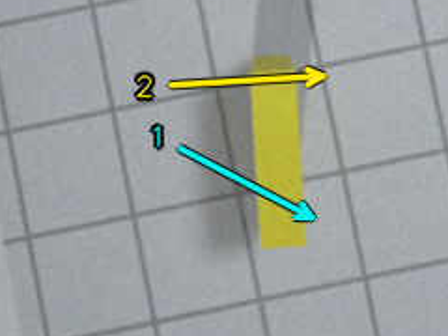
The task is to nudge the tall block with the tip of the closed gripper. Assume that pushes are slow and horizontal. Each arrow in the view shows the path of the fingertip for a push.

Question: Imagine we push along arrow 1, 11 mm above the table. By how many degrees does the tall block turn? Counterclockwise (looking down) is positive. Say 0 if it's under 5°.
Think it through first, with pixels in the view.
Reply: The push goes from [180, 148] to [311, 217].
In the view, it goes mostly right.
The center of mass is at [276, 139]. Projected to the push's height, it's at [274, 128].
The push's line passes below the center of mass.
Pushing right, below the center of mass, turns it counterclockwise.
Answer: 37
